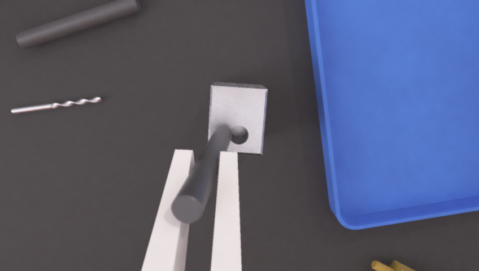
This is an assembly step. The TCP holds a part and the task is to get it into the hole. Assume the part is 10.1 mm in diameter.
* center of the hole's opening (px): [238, 135]
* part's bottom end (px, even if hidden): [223, 134]
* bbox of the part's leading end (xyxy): [214, 126, 231, 142]
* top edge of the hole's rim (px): [238, 125]
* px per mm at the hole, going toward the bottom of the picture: 1.8
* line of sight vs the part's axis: 19.9 deg
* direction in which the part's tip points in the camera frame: [0.10, -0.31, 0.95]
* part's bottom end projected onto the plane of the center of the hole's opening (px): [223, 133]
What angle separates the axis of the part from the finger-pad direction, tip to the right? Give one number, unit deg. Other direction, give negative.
5.9
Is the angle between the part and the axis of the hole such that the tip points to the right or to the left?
right
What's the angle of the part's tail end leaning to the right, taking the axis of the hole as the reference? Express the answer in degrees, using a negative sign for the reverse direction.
-6.2
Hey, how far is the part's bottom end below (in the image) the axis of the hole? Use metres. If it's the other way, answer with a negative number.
-0.0008
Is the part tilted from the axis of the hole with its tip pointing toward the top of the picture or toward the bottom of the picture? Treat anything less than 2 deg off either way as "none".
up
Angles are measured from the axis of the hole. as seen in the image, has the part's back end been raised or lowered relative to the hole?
it's been lowered.
